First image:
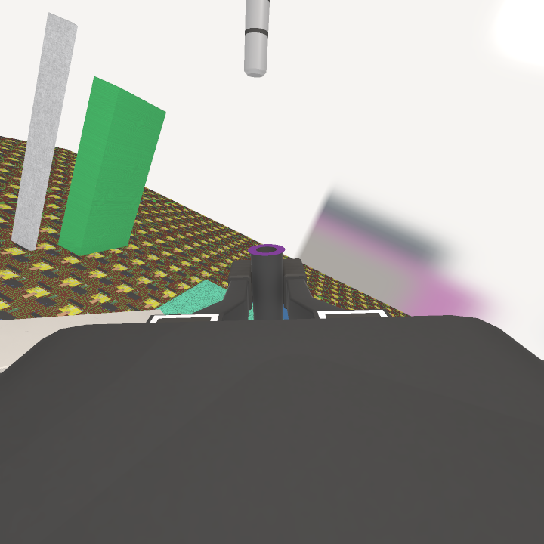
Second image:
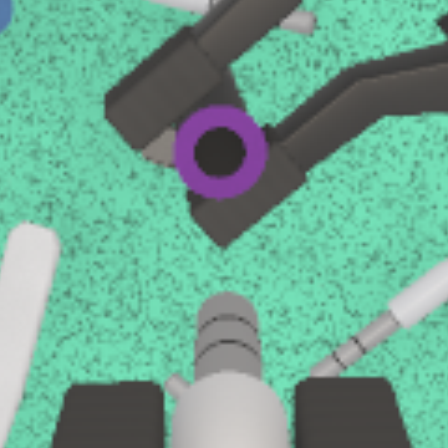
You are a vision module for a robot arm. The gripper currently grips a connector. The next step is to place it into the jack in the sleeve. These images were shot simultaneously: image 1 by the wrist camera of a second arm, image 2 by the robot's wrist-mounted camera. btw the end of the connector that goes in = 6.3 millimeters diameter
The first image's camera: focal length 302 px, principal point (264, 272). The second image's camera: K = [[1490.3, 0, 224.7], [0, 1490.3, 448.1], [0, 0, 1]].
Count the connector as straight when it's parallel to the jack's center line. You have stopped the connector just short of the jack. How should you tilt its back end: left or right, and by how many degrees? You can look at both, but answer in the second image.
Right, 3.9°
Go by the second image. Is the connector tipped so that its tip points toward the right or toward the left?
Its tip points toward the right.
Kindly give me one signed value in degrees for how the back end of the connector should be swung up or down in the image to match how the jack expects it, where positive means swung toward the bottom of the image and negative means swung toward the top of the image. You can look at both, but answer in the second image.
+2.9°
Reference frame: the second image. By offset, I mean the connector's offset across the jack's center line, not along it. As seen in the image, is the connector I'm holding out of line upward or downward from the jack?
downward
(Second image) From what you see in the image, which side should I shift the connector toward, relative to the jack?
The right
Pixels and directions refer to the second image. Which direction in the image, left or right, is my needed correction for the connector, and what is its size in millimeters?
Right, 2.8 mm
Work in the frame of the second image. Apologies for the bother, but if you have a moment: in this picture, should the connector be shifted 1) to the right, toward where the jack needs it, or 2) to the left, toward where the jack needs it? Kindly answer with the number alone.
1
